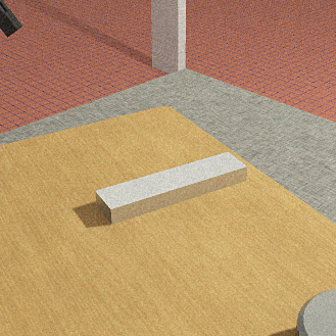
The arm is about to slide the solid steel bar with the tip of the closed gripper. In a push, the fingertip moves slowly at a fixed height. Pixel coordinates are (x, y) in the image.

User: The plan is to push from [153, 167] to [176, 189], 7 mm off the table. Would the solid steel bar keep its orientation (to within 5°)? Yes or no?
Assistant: Yes
